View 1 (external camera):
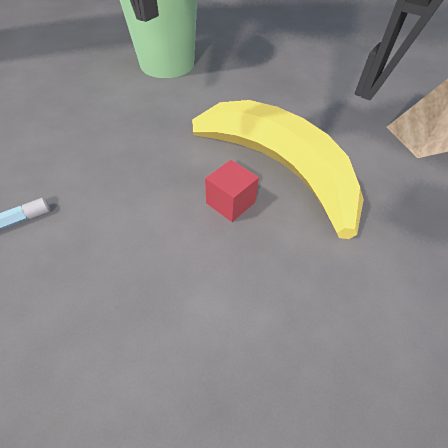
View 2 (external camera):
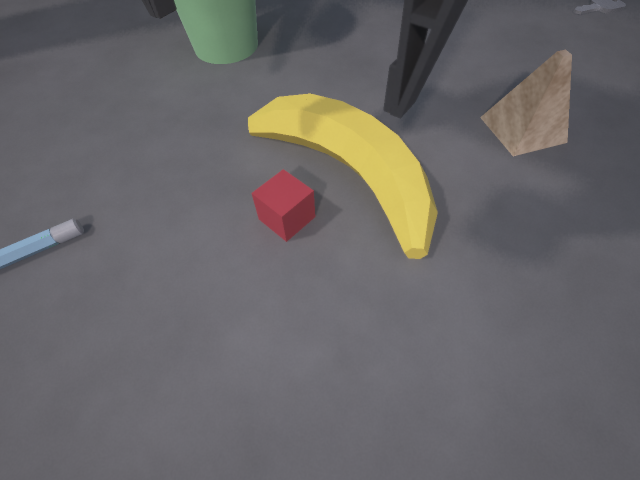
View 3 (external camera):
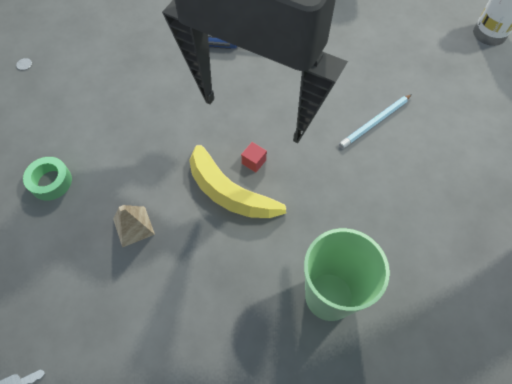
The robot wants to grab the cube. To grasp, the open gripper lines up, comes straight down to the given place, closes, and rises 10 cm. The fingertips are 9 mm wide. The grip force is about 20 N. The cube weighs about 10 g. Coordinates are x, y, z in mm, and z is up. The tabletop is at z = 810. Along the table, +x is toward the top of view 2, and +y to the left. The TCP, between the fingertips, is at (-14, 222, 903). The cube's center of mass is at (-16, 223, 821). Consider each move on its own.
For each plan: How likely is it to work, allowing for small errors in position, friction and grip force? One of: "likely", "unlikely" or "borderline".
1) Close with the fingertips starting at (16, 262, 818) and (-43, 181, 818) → likely
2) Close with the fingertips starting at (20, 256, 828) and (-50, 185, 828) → likely
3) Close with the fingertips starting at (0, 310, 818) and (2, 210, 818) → unlikely
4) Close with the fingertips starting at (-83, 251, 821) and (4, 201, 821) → borderline
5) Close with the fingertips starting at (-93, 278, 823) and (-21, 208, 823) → unlikely
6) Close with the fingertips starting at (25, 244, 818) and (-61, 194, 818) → likely
